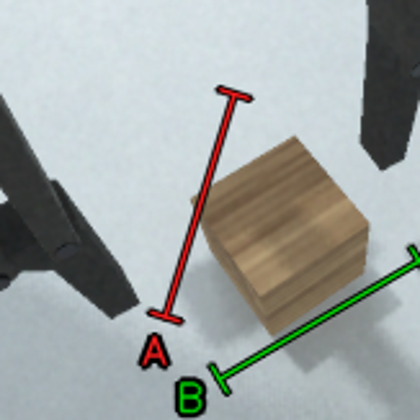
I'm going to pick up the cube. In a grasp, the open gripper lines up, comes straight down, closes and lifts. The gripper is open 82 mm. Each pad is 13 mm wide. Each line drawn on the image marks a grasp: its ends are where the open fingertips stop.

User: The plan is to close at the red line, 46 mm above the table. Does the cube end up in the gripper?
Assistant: No
